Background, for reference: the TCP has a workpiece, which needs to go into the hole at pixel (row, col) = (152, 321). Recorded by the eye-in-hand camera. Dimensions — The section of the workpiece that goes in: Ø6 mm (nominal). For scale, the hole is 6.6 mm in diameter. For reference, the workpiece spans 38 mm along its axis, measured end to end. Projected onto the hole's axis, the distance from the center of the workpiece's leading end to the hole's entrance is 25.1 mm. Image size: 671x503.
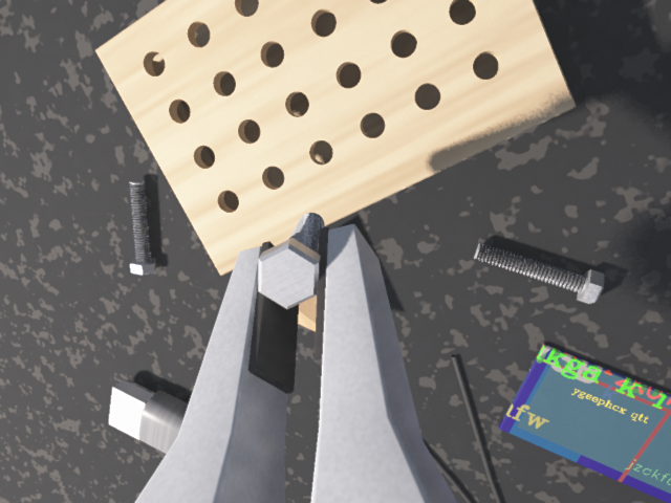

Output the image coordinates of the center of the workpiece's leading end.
(312, 224)
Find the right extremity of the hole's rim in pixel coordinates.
(333, 152)
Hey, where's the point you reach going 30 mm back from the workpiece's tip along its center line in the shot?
(294, 262)
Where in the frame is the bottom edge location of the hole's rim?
(321, 164)
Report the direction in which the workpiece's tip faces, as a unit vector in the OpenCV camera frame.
[0.05, -0.27, 0.96]
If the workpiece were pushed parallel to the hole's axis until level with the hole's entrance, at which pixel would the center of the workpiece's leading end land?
(333, 205)
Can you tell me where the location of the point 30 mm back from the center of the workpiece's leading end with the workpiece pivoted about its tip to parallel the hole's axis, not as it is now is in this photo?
(269, 260)
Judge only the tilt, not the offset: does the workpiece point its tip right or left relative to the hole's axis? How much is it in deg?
left, 8°
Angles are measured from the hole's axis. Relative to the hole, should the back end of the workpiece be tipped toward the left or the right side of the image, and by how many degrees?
Toward the left side, 8 degrees
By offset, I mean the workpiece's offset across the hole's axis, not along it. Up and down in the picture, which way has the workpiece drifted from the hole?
Down
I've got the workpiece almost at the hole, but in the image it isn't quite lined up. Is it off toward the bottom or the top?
bottom
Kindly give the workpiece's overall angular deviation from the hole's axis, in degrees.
8°
